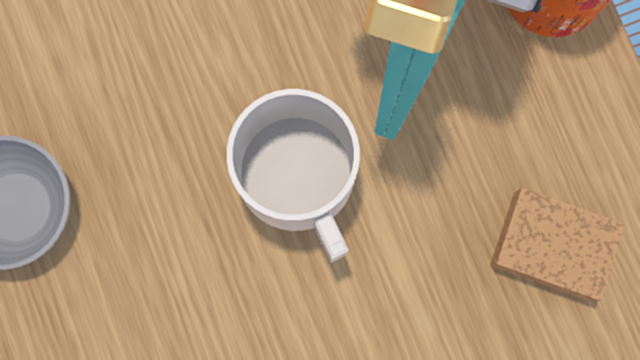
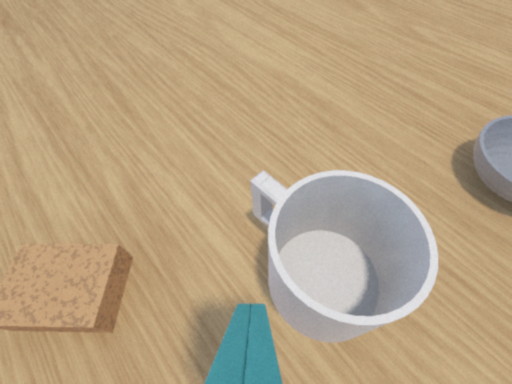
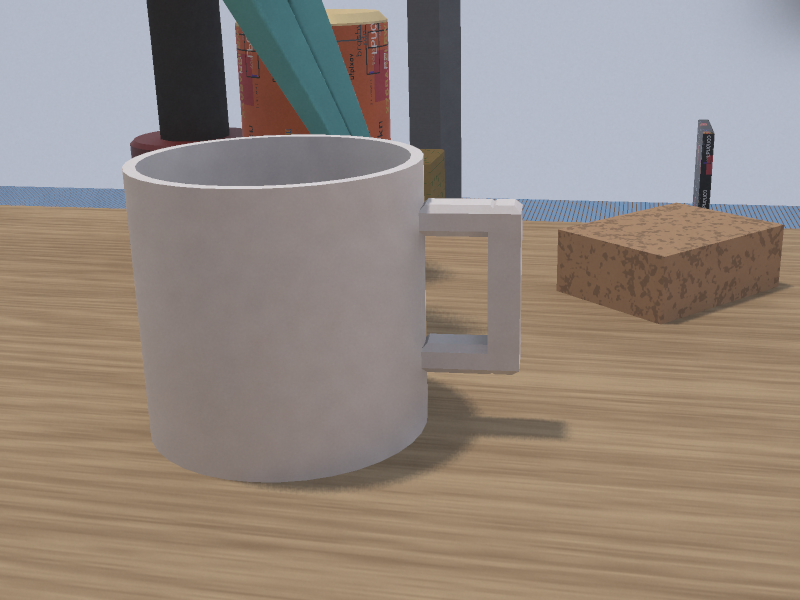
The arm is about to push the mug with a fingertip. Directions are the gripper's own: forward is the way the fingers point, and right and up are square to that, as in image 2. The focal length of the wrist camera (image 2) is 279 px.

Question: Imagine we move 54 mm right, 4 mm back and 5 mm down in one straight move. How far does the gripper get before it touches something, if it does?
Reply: About 21 mm

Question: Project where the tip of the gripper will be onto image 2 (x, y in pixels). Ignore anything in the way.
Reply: [365, 323]

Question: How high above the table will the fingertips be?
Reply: 67 mm

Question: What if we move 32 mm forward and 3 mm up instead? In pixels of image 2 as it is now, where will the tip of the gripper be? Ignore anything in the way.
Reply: [254, 274]

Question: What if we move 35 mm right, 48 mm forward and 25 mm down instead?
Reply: [308, 302]
